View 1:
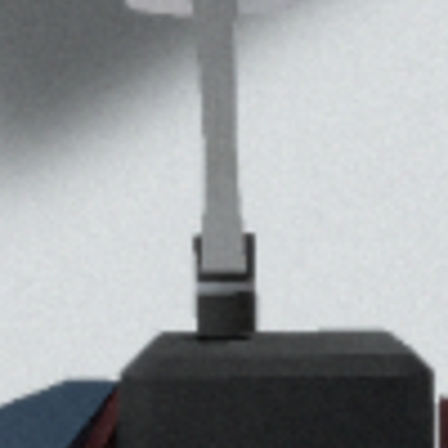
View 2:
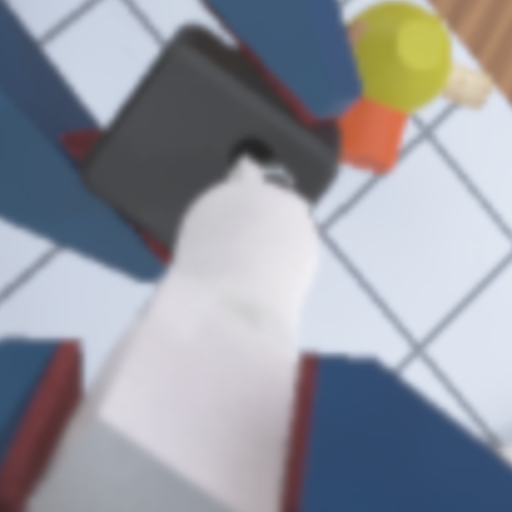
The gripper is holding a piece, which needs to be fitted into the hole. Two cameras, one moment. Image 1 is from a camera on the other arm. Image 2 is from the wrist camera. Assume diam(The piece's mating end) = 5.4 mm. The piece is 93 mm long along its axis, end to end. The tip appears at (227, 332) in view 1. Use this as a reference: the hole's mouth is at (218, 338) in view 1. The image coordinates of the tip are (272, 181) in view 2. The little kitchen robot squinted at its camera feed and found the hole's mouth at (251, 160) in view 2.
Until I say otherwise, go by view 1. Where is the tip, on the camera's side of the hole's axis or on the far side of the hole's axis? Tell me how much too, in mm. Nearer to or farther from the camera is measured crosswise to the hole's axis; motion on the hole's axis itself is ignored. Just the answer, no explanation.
Far side, 3.8 mm

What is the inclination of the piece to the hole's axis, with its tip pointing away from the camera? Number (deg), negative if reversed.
2

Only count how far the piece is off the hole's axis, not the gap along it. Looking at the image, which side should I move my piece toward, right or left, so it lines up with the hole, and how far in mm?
Left, 0.8 mm

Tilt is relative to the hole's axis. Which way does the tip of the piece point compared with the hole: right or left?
Right

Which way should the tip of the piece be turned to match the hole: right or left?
Left
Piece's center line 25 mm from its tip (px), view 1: (217, 48)
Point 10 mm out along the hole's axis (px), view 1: (217, 221)
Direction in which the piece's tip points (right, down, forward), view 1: [0.03, 1.00, 0.03]
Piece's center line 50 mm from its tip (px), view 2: (226, 314)
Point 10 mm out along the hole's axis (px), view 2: (243, 183)
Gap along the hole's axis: 0.3 mm
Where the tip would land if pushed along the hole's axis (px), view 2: (272, 181)
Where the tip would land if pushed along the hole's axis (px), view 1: (227, 335)
